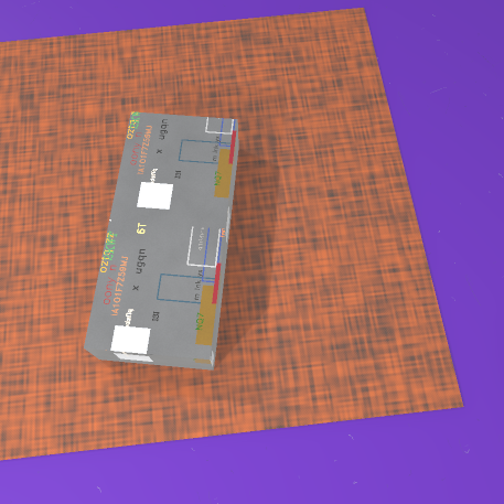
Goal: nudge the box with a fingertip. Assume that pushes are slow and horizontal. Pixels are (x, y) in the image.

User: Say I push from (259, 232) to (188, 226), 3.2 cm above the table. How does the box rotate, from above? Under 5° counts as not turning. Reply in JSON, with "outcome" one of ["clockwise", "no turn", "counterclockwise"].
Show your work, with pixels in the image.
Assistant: In the image, it goes mostly left.
The center of mass is at (170, 235). Projected to the push's height, it's at (167, 227).
The push's line passes through the center of mass.
Pushing left, through the center of mass, slides it with almost no turn.
Answer: {"outcome": "no turn"}
